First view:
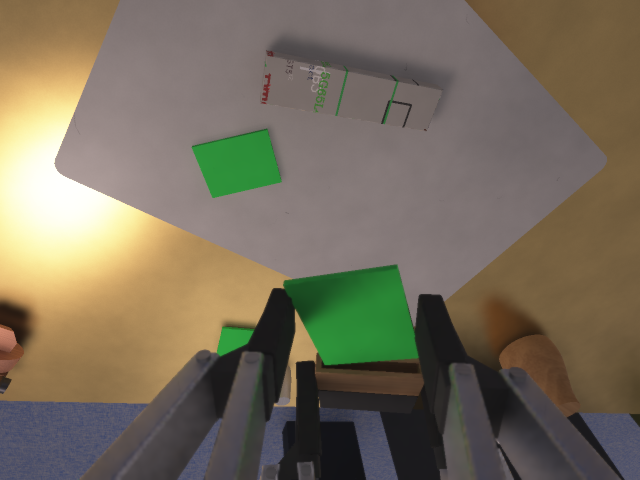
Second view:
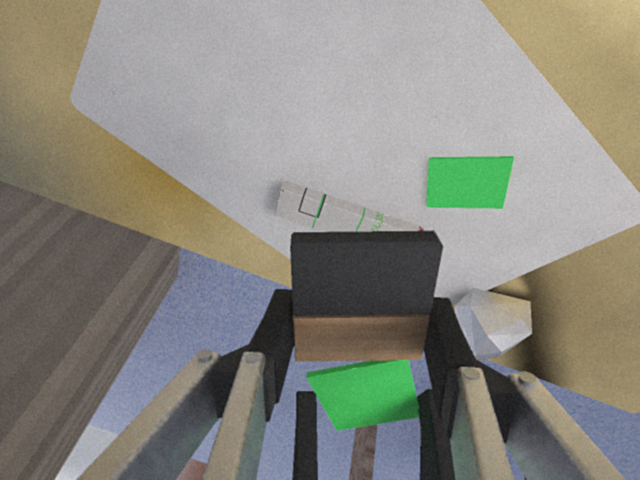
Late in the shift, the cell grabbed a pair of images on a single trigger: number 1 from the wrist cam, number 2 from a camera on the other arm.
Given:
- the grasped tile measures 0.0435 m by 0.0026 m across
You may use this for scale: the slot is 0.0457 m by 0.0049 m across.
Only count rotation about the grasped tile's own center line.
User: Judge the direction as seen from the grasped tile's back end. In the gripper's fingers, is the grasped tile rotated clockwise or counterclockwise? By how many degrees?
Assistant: 1° clockwise
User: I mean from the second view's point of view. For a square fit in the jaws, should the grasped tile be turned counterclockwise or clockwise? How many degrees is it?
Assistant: 1° clockwise
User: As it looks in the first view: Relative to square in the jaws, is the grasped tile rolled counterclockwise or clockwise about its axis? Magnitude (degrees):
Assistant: 1° clockwise
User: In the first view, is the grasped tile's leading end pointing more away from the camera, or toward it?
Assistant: Away
